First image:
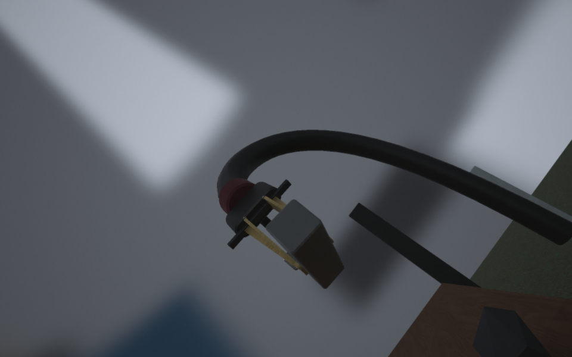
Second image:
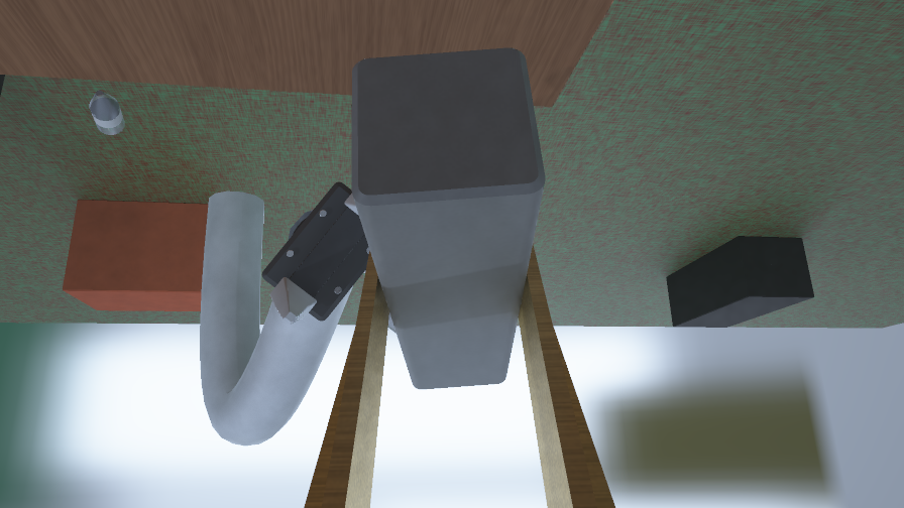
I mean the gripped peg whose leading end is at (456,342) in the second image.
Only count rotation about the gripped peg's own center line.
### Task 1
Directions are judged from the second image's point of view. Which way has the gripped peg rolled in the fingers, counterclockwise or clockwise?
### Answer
Counterclockwise

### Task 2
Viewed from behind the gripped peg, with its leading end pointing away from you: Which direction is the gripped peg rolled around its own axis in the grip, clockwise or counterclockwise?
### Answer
Counterclockwise

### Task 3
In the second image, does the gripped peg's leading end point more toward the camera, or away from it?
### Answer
Away
